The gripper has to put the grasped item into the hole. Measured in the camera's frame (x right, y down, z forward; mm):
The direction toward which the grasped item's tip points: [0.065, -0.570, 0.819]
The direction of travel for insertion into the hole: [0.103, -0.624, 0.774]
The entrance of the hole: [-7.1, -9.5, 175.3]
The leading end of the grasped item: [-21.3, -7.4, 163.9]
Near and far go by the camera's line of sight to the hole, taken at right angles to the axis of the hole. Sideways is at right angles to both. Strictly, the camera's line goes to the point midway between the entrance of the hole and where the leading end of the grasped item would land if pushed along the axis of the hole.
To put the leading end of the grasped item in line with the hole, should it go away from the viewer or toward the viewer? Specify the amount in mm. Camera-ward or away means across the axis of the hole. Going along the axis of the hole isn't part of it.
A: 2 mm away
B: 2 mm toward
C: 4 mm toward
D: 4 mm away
A
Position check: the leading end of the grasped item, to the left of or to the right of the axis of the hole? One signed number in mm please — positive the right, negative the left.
-14
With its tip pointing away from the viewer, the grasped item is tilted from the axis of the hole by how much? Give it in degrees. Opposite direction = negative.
4
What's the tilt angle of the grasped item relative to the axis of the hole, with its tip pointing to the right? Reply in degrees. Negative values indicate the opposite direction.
-1
